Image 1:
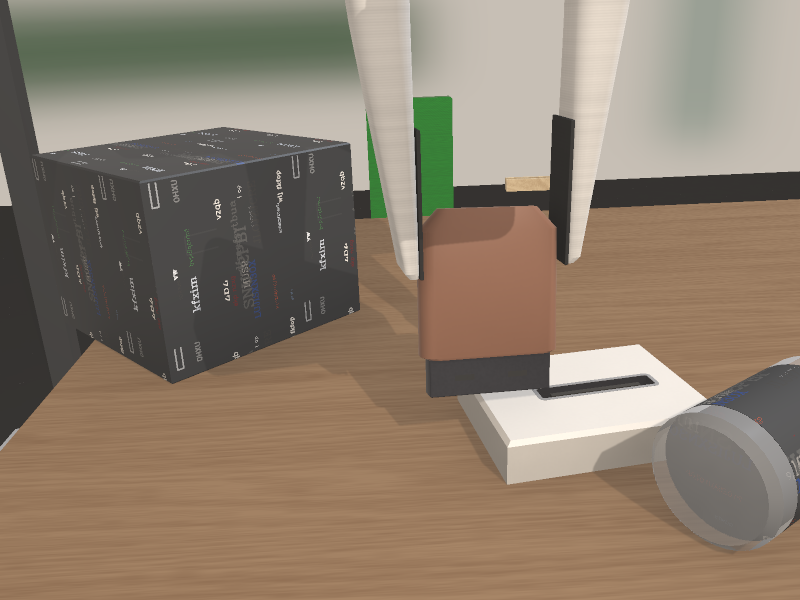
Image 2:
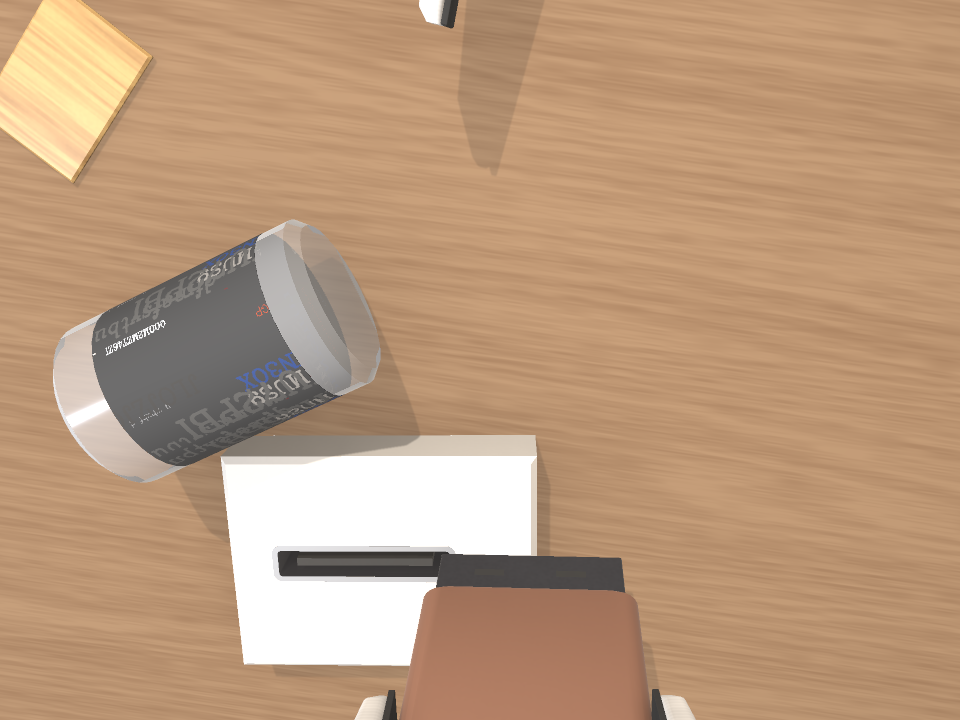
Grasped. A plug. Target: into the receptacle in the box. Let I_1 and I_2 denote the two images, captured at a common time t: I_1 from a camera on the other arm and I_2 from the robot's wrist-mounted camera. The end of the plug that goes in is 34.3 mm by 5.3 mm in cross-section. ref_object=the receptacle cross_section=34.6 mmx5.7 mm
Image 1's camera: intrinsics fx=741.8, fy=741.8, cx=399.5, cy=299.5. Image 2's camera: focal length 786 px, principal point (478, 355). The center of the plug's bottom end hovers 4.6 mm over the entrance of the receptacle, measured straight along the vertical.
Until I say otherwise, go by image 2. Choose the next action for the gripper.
Swing the plug's rear end 12 degrees to the near side, pivoting on its leading end. Move the plug 32.5 mm left and 7.9 mm to the far side. Then slide it straight in.
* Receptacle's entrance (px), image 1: (595, 386)
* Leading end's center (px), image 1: (488, 390)
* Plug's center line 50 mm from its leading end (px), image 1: (486, 208)
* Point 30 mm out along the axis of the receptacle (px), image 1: (602, 289)
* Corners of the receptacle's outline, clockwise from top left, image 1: (535, 389), (646, 375), (655, 383), (542, 398)
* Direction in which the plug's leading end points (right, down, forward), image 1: [0.02, 0.99, 0.15]
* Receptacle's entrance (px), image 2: (363, 564)
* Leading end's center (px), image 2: (530, 565)
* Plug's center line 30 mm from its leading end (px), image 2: (525, 697)
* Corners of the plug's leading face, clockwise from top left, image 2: (441, 552), (621, 556), (620, 578), (443, 573)
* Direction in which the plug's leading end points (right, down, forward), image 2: [0.09, -0.46, 0.88]
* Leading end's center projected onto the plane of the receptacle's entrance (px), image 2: (530, 553)
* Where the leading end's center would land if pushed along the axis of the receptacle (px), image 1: (488, 405)
